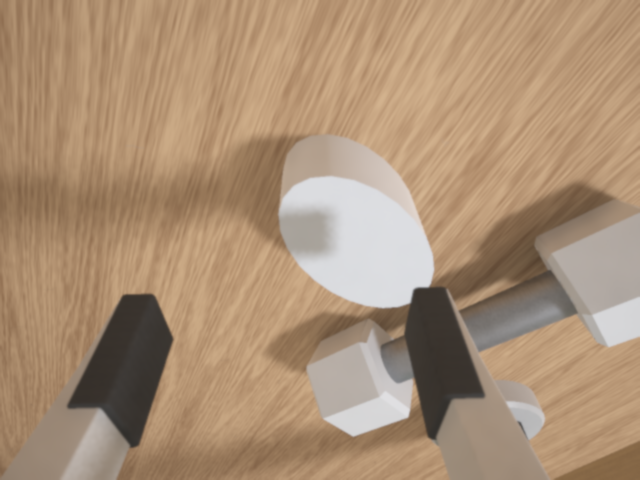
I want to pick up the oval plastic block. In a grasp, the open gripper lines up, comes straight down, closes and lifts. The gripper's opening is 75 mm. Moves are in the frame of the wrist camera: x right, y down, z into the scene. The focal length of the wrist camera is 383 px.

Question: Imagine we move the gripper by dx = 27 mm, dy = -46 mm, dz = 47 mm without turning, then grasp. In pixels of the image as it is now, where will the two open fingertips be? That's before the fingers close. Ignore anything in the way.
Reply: [271, 188] and [444, 184]

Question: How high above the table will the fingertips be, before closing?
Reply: 12 mm

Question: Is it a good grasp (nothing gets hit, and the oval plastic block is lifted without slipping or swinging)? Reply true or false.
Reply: true
